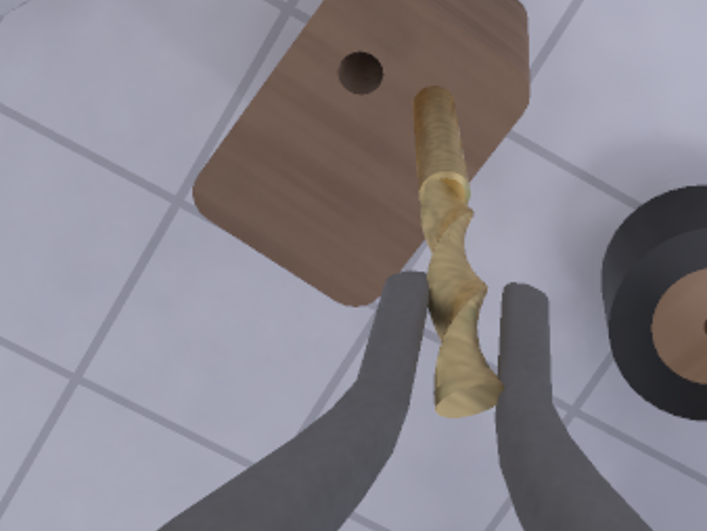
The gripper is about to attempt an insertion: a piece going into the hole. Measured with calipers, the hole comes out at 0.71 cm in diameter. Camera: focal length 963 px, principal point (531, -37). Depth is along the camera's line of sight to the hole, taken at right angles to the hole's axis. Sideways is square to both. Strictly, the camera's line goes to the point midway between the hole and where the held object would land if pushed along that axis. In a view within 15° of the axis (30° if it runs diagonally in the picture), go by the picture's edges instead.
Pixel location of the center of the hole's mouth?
(360, 73)

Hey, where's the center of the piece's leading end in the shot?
(433, 103)

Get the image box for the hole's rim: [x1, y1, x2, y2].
[337, 51, 383, 94]

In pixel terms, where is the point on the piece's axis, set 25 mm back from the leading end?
(443, 181)

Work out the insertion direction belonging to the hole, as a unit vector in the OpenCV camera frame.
[-0.01, -0.22, 0.98]

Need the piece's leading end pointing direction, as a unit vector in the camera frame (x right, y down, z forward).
[-0.15, -0.24, 0.96]

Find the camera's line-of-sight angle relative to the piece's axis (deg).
22

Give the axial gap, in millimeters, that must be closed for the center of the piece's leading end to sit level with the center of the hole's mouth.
10.6 mm

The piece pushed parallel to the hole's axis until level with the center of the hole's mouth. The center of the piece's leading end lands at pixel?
(439, 79)

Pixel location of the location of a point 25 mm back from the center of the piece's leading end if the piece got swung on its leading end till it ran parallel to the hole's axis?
(415, 178)

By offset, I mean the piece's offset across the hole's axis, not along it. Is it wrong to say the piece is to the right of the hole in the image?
No

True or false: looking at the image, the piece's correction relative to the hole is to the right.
False

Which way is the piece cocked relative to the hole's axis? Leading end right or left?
Left
